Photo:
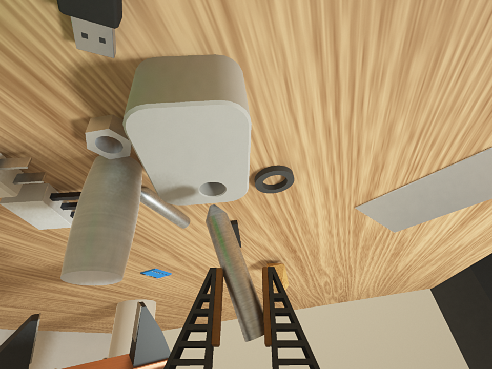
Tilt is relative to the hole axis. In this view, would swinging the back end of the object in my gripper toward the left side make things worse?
No

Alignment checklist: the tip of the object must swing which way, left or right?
right

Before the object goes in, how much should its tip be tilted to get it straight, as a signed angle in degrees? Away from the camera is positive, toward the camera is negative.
+7°

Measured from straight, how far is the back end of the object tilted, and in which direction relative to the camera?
7°, away from the camera

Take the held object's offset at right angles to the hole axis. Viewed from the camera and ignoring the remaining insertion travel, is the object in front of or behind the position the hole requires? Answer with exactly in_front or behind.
in_front

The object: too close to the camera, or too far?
Too close

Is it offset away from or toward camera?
Toward
